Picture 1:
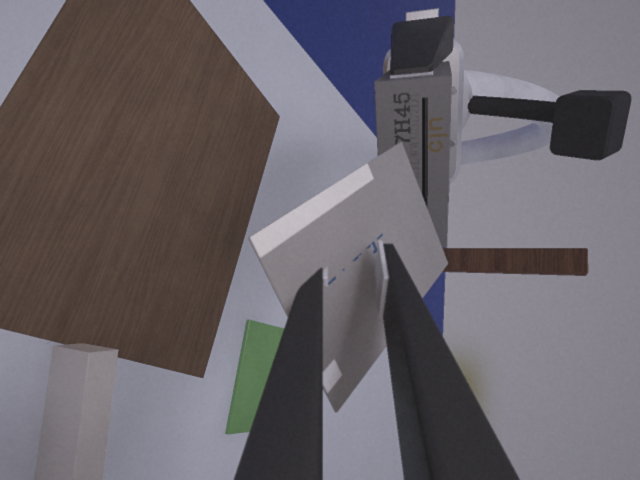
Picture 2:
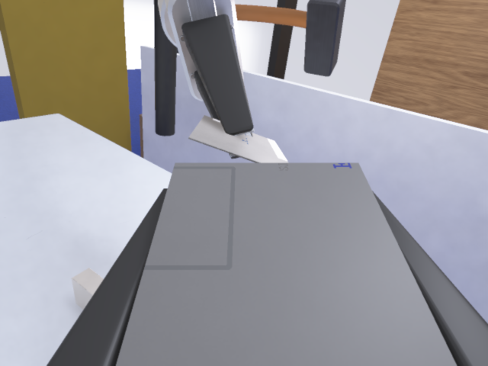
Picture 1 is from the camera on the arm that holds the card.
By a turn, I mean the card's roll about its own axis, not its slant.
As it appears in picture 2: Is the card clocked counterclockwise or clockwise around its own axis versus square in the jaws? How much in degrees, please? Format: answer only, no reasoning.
29 degrees clockwise
